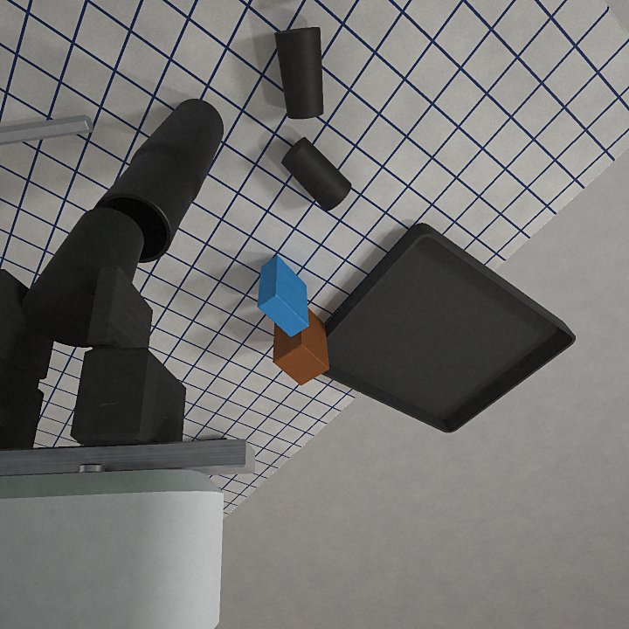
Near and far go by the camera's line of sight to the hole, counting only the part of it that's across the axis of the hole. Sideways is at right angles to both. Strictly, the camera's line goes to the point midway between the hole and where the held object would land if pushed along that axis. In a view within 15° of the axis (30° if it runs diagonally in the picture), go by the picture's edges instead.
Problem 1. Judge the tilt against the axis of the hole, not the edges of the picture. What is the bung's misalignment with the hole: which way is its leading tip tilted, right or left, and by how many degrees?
Left, 5 degrees
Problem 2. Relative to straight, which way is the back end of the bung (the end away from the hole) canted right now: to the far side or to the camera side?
Far side
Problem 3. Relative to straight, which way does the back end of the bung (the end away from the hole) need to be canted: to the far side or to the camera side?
Camera side
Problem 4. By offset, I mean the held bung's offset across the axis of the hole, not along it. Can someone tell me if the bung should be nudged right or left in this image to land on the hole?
It should be nudged right.
